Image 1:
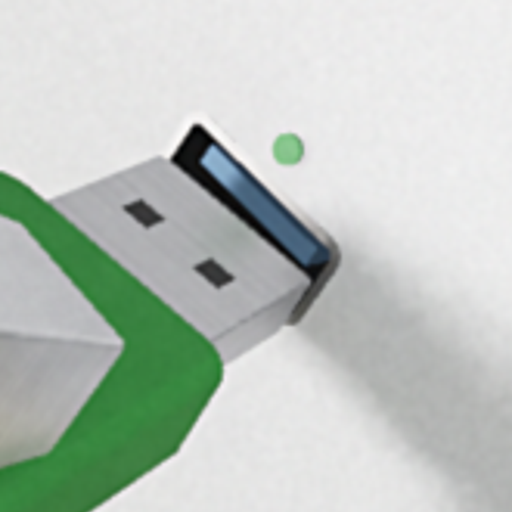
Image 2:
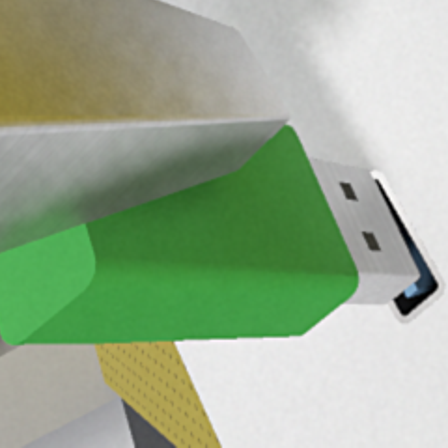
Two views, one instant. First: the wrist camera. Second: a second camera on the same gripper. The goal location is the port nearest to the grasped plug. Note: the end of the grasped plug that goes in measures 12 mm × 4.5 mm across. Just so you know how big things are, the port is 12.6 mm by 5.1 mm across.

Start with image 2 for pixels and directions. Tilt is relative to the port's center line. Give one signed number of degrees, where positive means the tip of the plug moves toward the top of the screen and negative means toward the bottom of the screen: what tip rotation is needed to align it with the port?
10
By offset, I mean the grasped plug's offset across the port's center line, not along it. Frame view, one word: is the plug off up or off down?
up
